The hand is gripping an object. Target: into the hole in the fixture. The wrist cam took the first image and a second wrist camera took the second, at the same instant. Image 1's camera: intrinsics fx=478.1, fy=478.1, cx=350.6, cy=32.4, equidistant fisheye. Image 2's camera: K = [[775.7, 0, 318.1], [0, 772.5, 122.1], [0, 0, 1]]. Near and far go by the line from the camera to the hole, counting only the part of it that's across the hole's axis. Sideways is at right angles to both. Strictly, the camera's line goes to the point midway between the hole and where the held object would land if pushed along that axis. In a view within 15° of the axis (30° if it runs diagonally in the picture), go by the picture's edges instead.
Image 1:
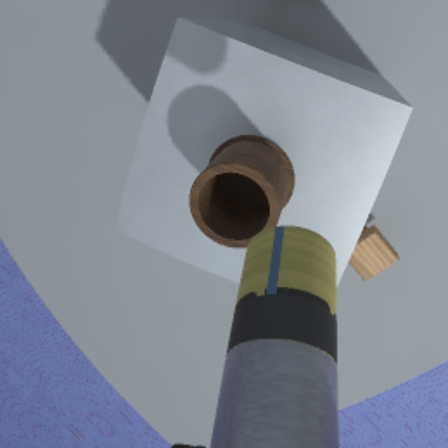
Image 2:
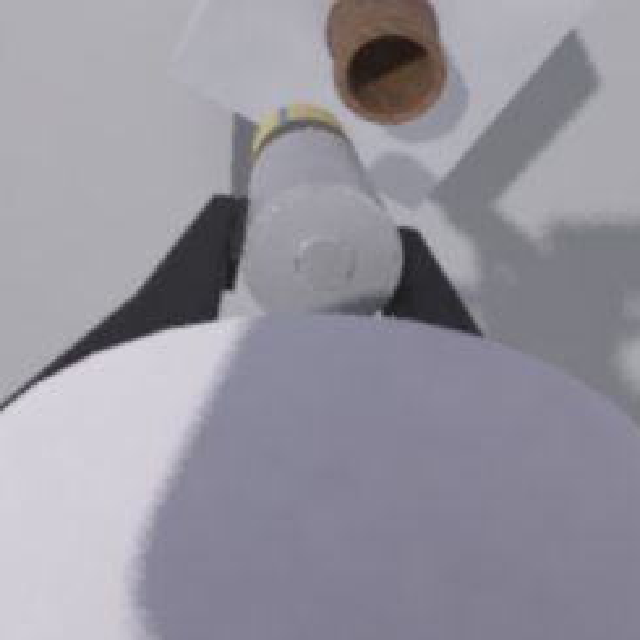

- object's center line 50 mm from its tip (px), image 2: (314, 216)
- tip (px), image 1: (291, 256)
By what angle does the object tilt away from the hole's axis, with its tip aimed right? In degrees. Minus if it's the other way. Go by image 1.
-7
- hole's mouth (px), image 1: (233, 207)
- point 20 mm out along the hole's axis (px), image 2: (397, 110)
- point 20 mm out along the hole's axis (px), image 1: (219, 231)
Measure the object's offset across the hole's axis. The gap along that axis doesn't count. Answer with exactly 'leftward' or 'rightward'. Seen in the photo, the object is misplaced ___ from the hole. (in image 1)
rightward
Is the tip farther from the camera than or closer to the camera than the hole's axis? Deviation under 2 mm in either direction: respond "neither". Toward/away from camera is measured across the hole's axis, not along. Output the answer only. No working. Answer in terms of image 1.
closer
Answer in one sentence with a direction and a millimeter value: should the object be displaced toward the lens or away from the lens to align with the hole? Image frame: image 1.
It should be displaced 12.3 mm away from the lens.
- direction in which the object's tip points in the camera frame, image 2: [-0.06, -0.17, 0.98]
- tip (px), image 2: (301, 150)
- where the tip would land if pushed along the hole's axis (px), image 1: (303, 198)
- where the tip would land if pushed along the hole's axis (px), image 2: (304, 73)
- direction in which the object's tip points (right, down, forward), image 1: [-0.03, -0.32, 0.95]
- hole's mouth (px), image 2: (390, 76)
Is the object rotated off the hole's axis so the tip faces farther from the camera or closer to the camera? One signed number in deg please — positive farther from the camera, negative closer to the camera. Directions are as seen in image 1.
-17
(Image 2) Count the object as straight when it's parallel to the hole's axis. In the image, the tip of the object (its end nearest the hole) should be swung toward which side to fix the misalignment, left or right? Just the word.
right
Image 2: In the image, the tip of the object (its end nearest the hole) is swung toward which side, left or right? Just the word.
left
